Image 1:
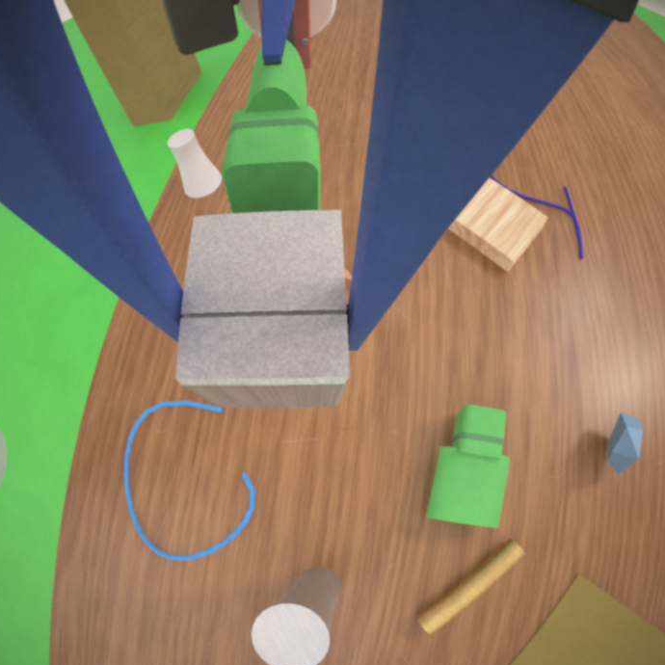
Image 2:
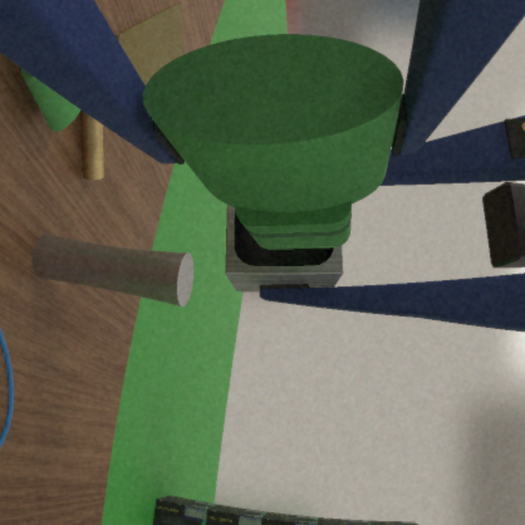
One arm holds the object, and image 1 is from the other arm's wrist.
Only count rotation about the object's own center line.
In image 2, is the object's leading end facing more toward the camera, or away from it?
Away
